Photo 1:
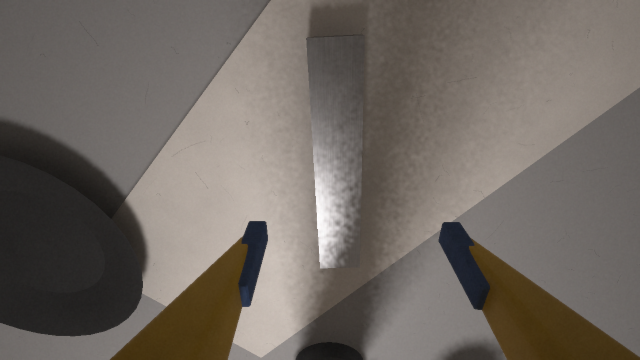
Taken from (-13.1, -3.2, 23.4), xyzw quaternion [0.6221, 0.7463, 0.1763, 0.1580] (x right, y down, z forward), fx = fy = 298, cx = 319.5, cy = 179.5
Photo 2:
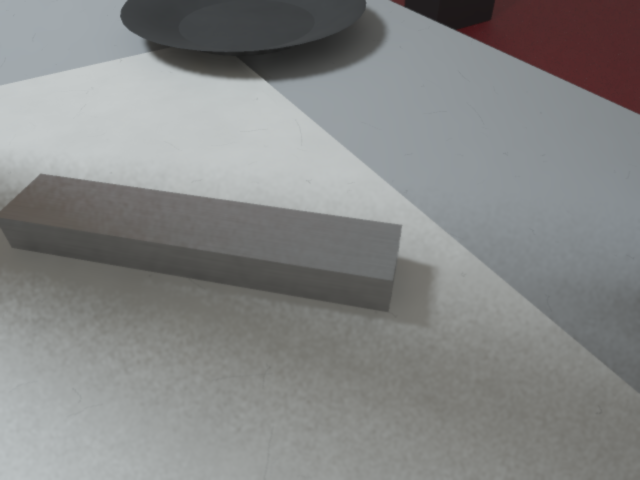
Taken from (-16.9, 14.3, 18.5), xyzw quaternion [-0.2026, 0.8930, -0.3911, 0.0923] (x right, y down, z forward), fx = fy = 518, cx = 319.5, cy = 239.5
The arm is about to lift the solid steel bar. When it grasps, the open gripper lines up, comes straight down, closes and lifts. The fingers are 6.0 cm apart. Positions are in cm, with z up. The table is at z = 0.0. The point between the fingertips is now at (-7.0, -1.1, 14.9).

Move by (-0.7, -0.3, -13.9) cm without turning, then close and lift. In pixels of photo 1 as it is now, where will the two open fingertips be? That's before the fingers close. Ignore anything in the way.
(296, 110) and (376, 110)

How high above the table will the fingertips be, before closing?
1.0 cm

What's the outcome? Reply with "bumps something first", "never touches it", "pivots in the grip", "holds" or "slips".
pivots in the grip

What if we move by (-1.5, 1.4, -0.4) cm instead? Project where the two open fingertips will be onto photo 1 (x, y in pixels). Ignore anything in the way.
(313, 195) and (489, 196)

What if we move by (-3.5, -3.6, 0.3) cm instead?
(147, 119) and (362, 119)

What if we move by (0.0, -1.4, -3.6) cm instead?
(250, 177) and (382, 177)
